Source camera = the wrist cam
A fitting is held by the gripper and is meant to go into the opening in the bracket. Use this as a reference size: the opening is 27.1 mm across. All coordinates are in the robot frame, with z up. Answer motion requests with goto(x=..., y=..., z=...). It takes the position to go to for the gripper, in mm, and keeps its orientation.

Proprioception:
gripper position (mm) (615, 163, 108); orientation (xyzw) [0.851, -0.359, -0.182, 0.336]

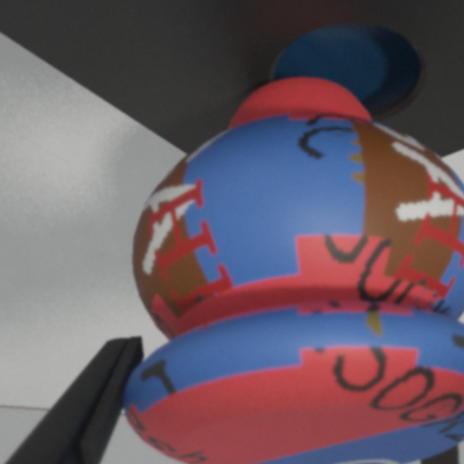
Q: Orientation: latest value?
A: [0.851, -0.359, -0.182, 0.336]
